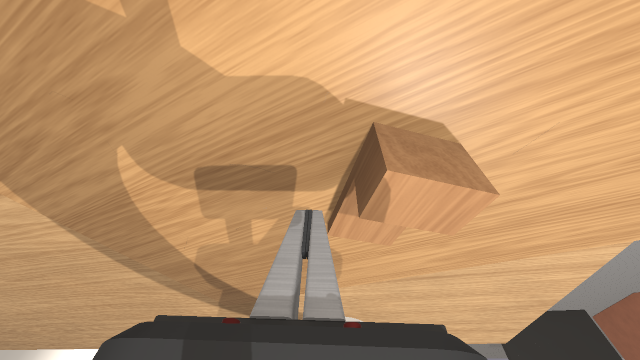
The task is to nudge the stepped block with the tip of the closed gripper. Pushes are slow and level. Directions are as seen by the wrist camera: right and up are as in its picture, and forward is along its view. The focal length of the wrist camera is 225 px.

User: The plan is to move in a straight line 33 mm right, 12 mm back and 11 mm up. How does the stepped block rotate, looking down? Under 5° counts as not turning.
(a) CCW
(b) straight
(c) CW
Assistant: c
